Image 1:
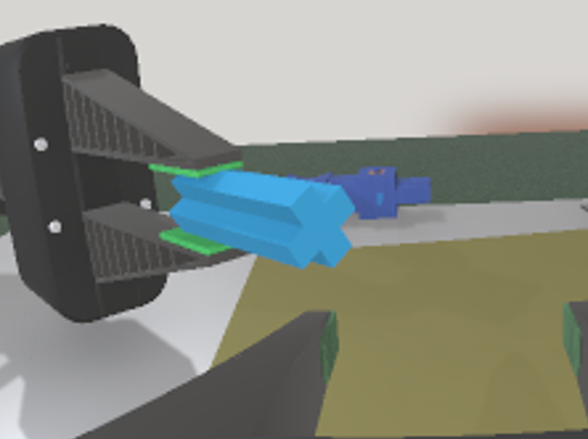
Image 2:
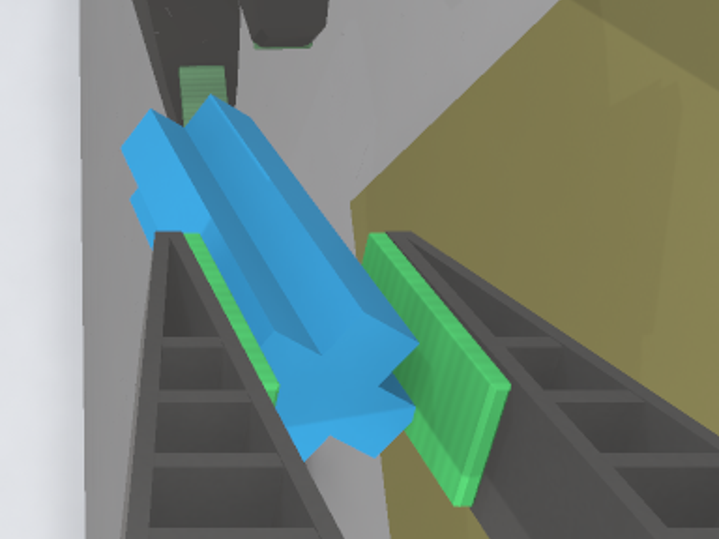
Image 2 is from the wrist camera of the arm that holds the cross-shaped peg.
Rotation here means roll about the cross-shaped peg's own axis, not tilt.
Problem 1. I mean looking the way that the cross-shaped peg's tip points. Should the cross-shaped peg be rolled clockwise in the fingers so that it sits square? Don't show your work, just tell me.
no

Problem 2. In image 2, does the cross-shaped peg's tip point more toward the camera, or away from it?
away

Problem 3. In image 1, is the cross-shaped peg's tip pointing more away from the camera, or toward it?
toward
